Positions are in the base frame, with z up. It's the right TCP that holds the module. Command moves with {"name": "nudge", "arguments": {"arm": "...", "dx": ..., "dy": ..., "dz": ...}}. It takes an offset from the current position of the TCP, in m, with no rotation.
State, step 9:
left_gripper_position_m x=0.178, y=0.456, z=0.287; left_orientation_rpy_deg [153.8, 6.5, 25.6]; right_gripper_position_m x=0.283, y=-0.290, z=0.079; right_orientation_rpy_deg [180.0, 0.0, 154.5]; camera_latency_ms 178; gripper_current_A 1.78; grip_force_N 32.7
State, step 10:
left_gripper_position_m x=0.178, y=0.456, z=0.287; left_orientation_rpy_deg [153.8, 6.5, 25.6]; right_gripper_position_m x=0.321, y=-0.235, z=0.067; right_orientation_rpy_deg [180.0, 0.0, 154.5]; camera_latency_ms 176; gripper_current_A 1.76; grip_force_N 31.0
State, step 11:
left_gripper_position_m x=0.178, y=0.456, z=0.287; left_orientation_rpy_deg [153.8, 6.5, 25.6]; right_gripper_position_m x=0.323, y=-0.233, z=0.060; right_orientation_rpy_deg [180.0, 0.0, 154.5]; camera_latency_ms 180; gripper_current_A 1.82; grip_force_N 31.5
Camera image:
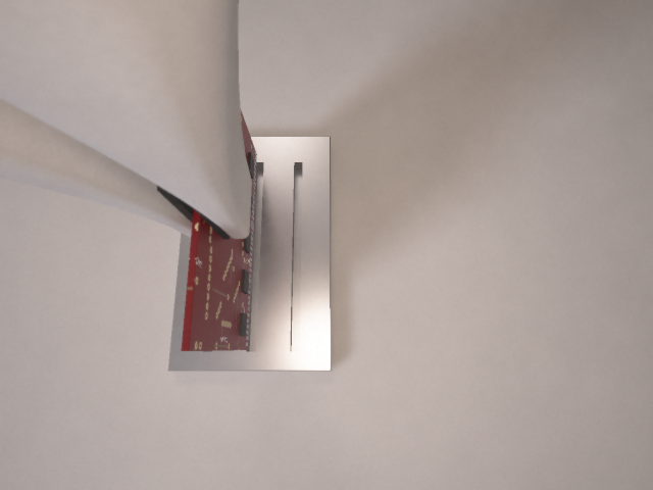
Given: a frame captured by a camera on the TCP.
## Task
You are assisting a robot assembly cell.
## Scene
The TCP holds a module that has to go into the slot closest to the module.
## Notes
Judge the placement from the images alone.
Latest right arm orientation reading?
[180.0, 0.0, 154.5]
